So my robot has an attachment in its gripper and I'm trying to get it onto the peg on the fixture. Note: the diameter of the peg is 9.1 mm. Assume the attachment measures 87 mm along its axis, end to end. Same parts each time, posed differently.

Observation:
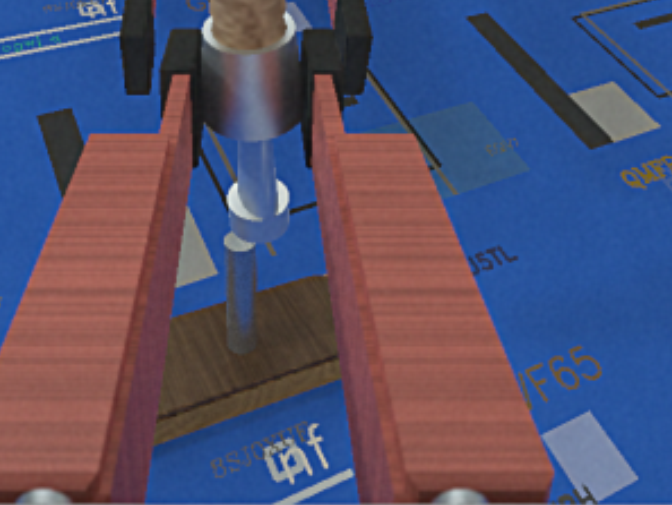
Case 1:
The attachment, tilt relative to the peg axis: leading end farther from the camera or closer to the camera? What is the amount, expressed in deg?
10.0° farther
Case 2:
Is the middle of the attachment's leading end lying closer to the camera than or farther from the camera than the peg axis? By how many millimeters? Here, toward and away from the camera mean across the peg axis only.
7.6 mm closer
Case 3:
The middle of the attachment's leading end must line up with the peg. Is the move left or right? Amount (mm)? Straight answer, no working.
5.4 mm left
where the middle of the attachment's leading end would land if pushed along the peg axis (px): [259, 258]

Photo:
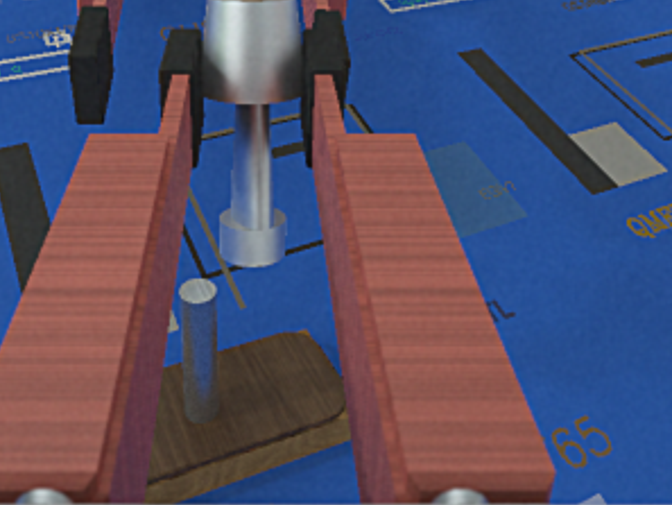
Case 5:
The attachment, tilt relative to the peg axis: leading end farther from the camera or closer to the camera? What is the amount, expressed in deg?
11.7° closer
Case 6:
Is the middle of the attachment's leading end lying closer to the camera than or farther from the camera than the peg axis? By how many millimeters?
0.7 mm closer
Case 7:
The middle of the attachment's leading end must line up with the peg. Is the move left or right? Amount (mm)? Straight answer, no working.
13.6 mm left
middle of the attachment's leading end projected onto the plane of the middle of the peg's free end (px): [252, 290]

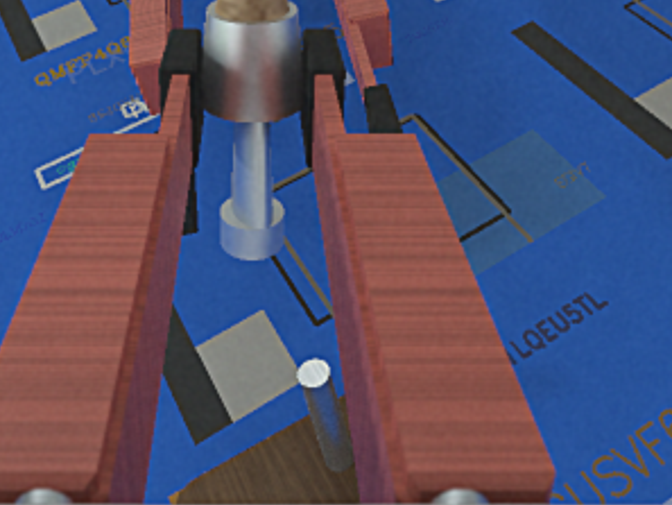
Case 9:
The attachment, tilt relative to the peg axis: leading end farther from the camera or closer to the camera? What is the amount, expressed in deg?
3.6° closer
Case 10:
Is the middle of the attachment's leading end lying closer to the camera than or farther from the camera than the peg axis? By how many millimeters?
2.5 mm farther
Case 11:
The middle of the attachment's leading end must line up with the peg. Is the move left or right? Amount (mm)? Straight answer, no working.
5.1 mm right
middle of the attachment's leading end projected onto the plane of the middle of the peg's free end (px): [294, 371]

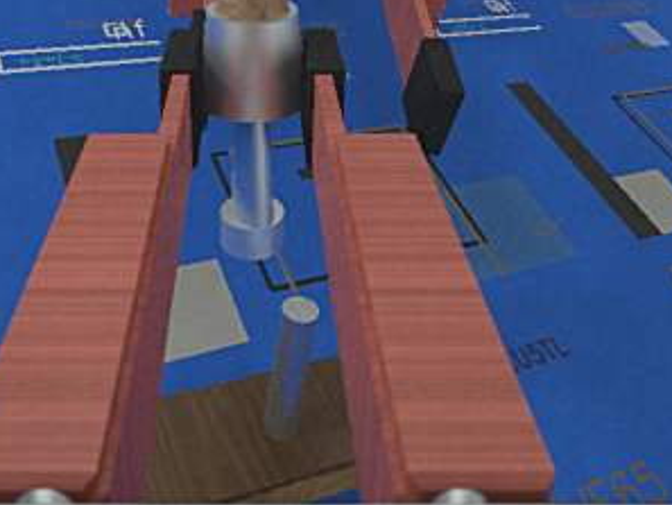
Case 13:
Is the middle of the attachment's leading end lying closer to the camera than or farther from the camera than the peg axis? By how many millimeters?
9.0 mm farther
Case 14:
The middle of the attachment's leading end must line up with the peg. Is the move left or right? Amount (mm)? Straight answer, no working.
14.4 mm right
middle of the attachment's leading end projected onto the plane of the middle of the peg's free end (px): [247, 275]
